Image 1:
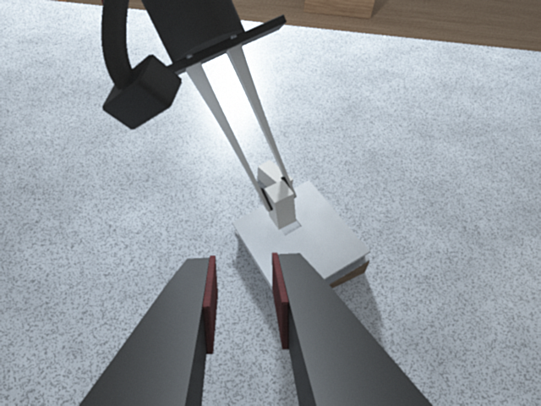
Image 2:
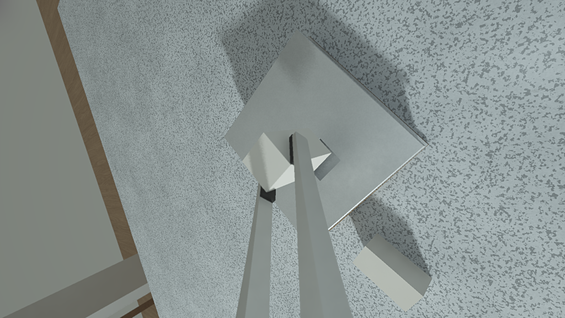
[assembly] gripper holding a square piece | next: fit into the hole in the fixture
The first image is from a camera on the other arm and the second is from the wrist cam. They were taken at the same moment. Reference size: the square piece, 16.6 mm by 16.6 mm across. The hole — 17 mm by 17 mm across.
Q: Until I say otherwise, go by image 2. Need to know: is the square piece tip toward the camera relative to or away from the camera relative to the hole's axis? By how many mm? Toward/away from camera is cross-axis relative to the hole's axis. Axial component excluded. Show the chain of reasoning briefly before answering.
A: Image 2: tip at (309, 151), hole at (319, 159)
Image 1: tip at (282, 218), hole at (288, 224)
Let g be the gap along the axis, d the offset away from image 2's camera, and s the offset downward in image 2
s ≈ -5.0 mm
In image 2 it looks 4.2 mm out along the axis: 0.43 g + 0.9 d + 0.03 s = 4.2
In image 1 it looks 5.4 mm out along the axis: 0.54 g - 0.18 d + 0.82 s = 5.4
Solving: g = 16.6 mm, d = -3.1 mm
Final answer: 3.1 mm toward
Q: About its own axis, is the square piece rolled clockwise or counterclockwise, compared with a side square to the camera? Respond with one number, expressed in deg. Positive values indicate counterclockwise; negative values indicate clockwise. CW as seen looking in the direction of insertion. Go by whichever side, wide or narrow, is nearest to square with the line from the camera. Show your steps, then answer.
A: Across its tip, its midline runs from (298, 139) to (320, 164)
Square to the camera, that would run from (305, 135) to (313, 168)
So it's rolled about 31° counterclockwise
Final answer: 31
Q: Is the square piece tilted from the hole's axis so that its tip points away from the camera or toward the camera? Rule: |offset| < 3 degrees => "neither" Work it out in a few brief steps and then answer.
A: If it were straight, the square piece would be seen about 27° from end-on
It's seen about 29° from end-on
Its back end leans 29 - 27 = 2° away from the camera, so its tip points toward the camera
Final answer: neither
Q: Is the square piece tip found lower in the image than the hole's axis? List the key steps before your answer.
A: Tip at (309, 151), hole at (319, 159)
Gap along the axis ≈ 16.5 mm
Pushed straight in, it lands at (323, 149)
Its miss has a component of 9.1 px up in the image
Scale that way ≈ 1.83 px/mm
Offset = 9.1 / 1.83 = 5.0 mm
Final answer: No
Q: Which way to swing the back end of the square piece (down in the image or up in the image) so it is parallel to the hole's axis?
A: Up
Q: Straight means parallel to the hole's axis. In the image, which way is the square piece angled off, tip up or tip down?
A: Tip up
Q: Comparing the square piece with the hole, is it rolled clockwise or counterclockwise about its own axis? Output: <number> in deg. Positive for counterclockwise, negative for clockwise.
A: -1
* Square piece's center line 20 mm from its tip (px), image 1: (280, 204)
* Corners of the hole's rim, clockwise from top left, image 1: (275, 222), (291, 212), (301, 226), (285, 235)
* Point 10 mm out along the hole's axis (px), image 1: (287, 217)
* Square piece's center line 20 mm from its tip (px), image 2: (287, 157)
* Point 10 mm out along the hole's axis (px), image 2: (311, 161)
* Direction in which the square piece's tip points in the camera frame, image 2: [0.56, -0.14, 0.82]
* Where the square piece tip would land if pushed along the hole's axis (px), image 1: (284, 228)
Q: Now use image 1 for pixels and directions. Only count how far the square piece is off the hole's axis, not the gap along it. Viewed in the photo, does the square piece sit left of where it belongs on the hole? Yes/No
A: Yes
